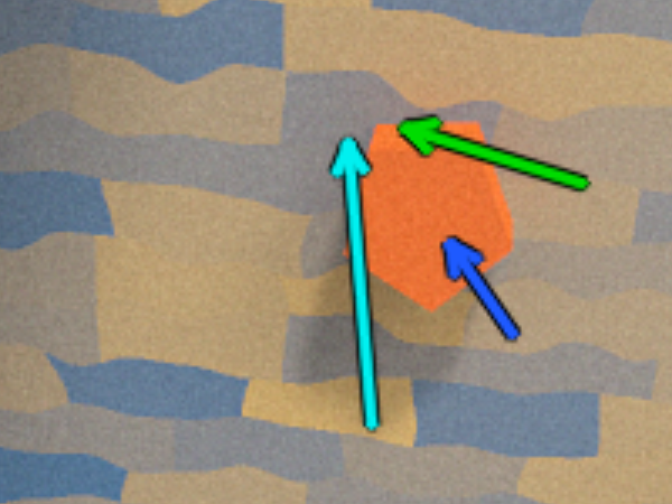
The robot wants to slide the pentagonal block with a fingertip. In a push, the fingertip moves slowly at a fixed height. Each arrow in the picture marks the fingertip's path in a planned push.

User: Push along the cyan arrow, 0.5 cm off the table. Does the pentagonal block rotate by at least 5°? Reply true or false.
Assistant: true
